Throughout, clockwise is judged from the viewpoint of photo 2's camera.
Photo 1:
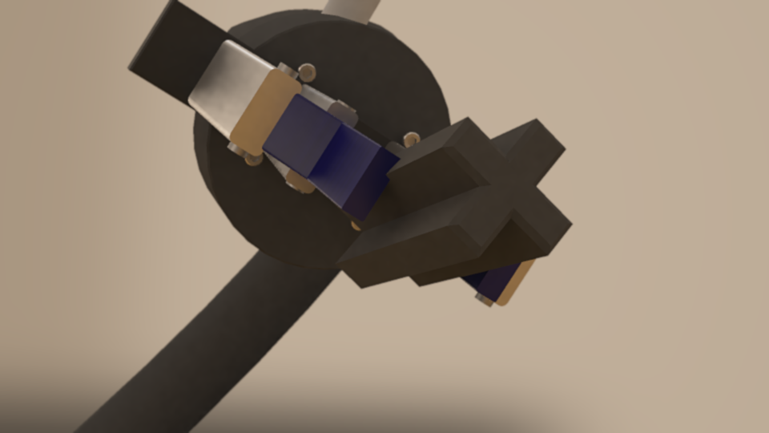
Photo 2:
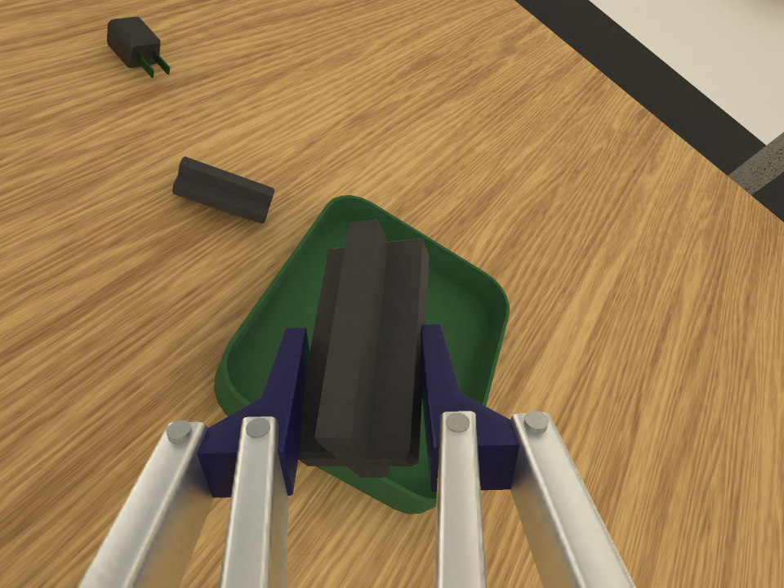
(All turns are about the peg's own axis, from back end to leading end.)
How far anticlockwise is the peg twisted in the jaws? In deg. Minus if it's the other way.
16
